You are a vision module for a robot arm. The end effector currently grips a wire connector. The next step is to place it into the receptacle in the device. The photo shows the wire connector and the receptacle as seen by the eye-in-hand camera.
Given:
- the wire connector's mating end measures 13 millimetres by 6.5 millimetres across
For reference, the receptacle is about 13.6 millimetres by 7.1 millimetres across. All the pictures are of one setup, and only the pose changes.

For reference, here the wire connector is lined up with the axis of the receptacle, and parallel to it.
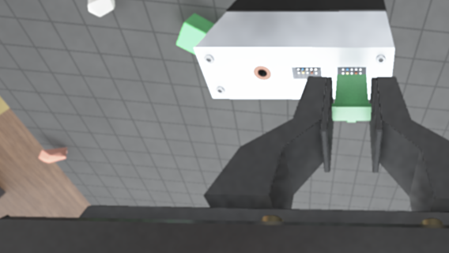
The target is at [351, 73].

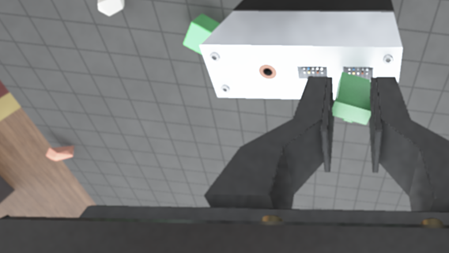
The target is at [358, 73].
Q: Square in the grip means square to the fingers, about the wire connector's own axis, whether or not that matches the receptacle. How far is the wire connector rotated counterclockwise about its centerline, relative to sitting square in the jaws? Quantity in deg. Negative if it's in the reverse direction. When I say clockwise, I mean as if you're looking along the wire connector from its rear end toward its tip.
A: -17
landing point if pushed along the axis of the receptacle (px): [354, 76]

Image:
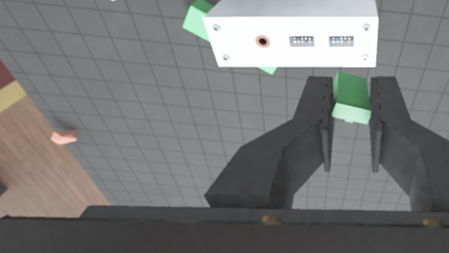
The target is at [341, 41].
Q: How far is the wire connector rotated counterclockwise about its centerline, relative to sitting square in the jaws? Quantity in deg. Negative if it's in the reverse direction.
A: -19
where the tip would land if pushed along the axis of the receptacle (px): [350, 47]

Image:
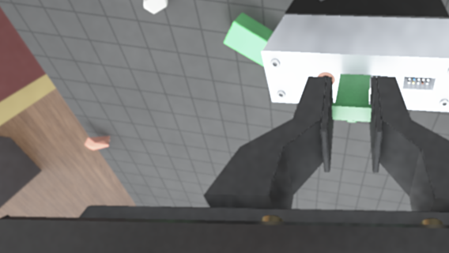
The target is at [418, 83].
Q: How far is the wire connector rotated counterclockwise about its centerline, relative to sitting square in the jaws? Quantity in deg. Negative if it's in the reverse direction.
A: 0
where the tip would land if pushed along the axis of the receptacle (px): [355, 78]

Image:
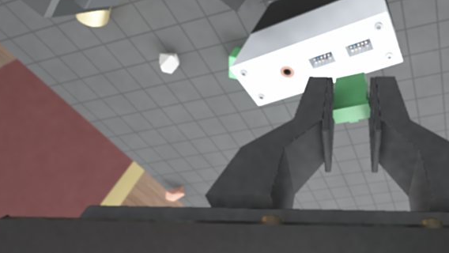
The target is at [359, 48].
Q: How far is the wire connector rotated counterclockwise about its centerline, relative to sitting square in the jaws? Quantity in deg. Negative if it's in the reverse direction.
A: 15
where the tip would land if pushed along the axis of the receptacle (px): [351, 53]

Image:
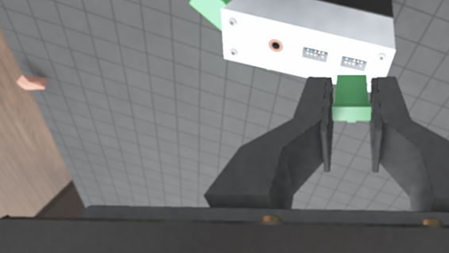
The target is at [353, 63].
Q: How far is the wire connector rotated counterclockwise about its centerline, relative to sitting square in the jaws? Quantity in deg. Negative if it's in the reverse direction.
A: 0
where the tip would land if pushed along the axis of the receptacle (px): [355, 54]

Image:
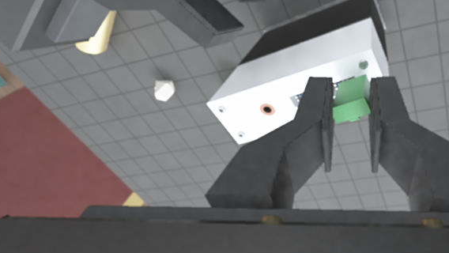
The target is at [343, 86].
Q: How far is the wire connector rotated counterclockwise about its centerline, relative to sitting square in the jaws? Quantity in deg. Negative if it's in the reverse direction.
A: 24
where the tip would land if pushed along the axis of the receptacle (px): [355, 81]

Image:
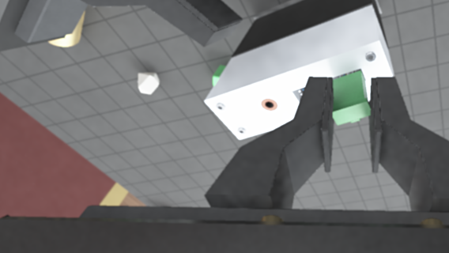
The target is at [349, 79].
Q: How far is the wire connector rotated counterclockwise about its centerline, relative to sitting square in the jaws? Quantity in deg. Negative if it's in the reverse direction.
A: 21
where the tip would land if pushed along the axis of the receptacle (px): [349, 79]
